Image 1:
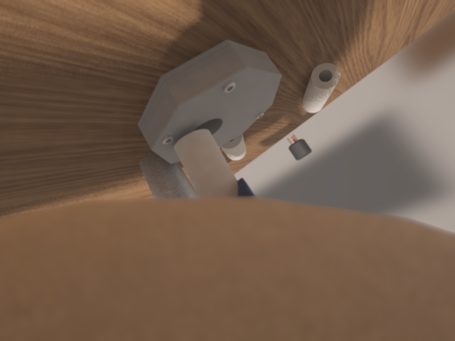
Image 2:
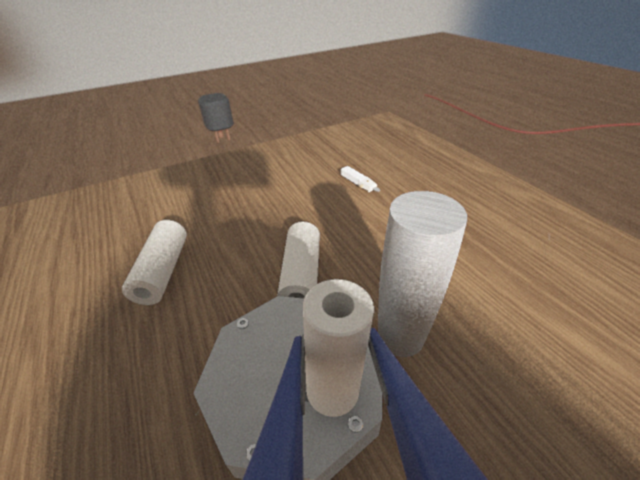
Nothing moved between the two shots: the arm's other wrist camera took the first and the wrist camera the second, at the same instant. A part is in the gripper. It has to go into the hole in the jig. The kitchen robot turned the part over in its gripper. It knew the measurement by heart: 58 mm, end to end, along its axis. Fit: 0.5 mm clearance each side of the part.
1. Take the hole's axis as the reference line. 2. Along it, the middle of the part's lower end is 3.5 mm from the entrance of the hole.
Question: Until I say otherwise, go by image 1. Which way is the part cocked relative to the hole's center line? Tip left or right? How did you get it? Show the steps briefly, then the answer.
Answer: Tip at (192, 140)
30 mm back along its center line: (217, 186)
If it were straight, that would be at (219, 185)
The difference has a component of 2.3 px left
At about 1.84 px/mm, that's 2.3 / 1.84 = 1.2 mm
Its rear end leans asin(1.2 / 30) = 2° that way, so its tip points right
So: Right

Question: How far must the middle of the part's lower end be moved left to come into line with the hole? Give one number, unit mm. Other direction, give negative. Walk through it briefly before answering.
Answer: Tip at (192, 140), hole at (206, 130)
Gap along the axis ≈ 3.5 mm
Pushed straight in, it lands at (189, 135)
Its miss has a component of 16.7 px left
Scale that way ≈ 1.7 px/mm
Offset = 16.7 / 1.7 = 9.8 mm
So: -9.8

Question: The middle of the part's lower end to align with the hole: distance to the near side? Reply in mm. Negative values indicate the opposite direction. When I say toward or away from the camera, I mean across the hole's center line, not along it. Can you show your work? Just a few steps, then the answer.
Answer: Image 1: tip at (192, 140), hole at (206, 130)
Image 2: tip at (332, 389), hole at (312, 376)
Let g be the gap along the axis, d the offset away from image 1's camera, and s the offset to the right in image 1
s ≈ -9.8 mm
In image 1 it looks 0.6 mm out along the axis: 0.93 g + 0.37 d + 0.01 s = 0.6
In image 2 it looks -6.2 mm out along the axis: 0.46 g + 0.87 d + 0.21 s = -6.2
Solving: g = 3.3 mm, d = -6.5 mm
So: -6.5
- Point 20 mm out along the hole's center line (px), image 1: (222, 158)
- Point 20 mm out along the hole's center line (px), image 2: (310, 352)
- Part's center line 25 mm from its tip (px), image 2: (334, 358)
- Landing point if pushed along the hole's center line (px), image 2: (332, 392)

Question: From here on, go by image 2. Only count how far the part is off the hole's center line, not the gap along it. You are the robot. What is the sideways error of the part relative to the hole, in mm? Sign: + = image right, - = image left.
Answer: +8.5 mm
